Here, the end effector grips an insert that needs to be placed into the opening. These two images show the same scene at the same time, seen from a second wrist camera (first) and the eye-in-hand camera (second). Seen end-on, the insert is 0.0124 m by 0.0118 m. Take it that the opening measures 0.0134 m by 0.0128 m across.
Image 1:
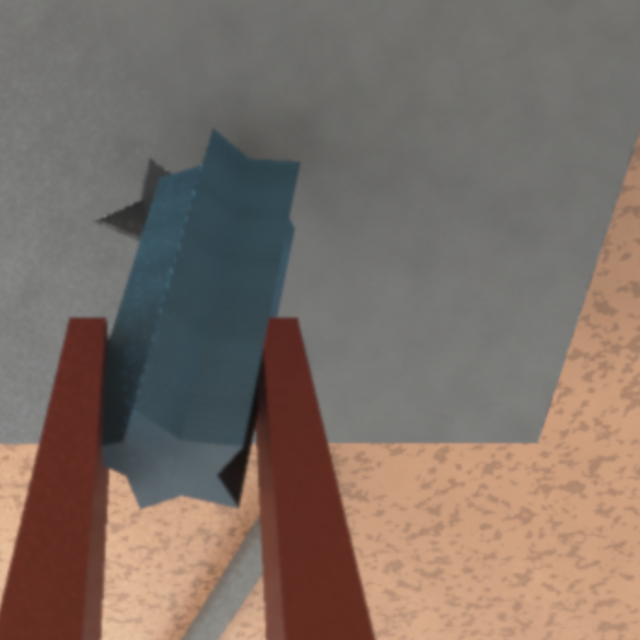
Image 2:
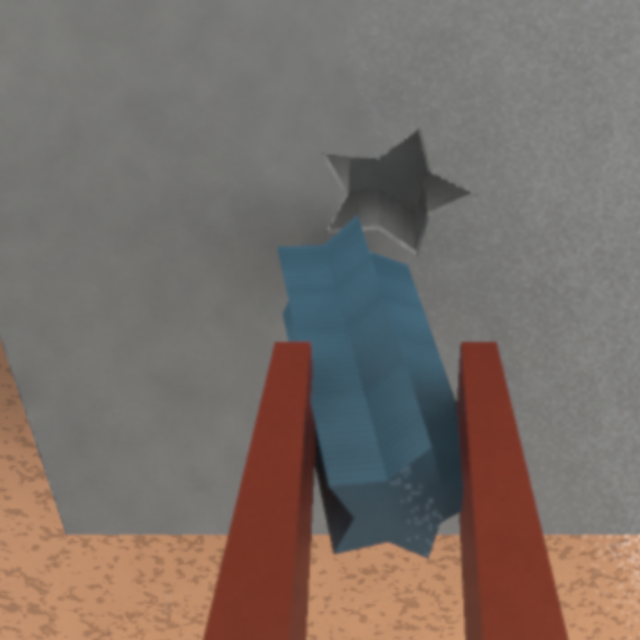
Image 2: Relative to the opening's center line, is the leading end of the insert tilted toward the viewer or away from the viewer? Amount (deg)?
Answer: 4° away
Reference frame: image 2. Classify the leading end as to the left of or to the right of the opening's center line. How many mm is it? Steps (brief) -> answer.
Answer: Leading end at (337, 273), opening at (392, 194)
Gap along the axis ≈ 3.2 mm
Pushed straight in, it lands at (338, 250)
Its miss has a component of 52.6 px to the left
Scale that way ≈ 11.06 px/mm
Offset = 52.6 / 11.06 = 4.8 mm
Final answer: 4.8 mm left
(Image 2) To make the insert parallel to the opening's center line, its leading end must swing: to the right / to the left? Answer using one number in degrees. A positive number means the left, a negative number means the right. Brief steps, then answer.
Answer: Leading end at (337, 273)
20 mm back along its center line: (380, 427)
If it were straight, that would be at (330, 443)
The difference has a component of 49.8 px to the right
At about 12.79 px/mm, that's 49.8 / 12.79 = 3.9 mm
Its rear end leans asin(3.9 / 20) = 11° that way, so its leading end points to the left
Final answer: -11
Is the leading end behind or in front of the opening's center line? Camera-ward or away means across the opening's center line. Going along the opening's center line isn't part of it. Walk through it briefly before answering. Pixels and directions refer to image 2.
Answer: Image 2: leading end at (337, 273), opening at (392, 194)
Image 1: leading end at (235, 187), opening at (177, 221)
Let g be the gap along the axis, d the offset away from image 2's camera, and s the offset to the right in image 2
s ≈ -4.8 mm
In image 2 it looks 7.0 mm out along the axis: 0.62 g + 0.79 d + 0.03 s = 7.0
In image 1 it looks -2.8 mm out along the axis: 0.65 g - 0.76 d - 0.02 s = -2.8
Solving: g = 3.2 mm, d = 6.5 mm
Final answer: behind
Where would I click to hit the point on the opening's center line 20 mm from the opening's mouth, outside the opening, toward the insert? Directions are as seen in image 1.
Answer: (176, 388)
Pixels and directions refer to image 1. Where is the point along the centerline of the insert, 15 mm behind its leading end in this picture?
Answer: (202, 320)
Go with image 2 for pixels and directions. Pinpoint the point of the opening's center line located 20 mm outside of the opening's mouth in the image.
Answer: (393, 356)
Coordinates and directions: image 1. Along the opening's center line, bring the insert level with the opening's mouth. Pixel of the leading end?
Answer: (234, 164)
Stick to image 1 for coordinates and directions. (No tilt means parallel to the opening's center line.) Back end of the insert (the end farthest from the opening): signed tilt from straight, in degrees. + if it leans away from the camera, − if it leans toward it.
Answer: 4°
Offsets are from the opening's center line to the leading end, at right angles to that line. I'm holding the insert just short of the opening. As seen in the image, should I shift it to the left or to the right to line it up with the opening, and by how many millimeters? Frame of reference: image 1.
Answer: To the left, 5.1 mm
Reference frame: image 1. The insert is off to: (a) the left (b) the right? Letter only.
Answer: b
